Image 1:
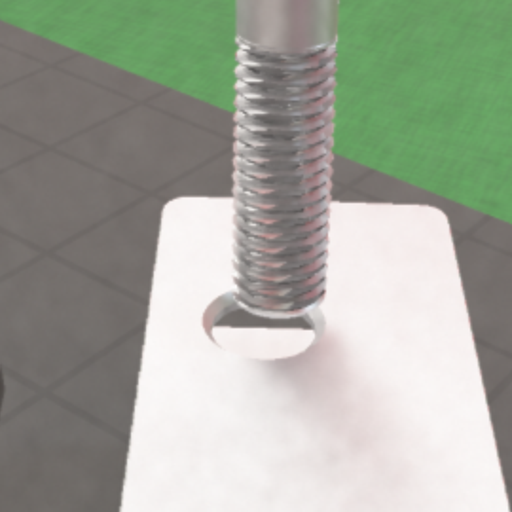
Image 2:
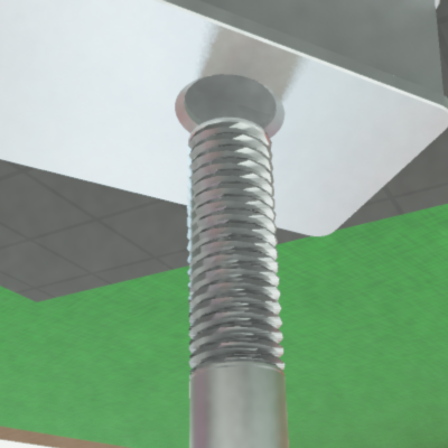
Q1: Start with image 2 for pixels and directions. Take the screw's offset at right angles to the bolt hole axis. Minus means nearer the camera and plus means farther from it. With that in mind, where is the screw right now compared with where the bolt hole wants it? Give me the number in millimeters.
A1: +3.0 mm
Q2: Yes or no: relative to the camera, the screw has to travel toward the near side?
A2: Yes
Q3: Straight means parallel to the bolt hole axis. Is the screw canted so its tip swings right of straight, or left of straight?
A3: Left
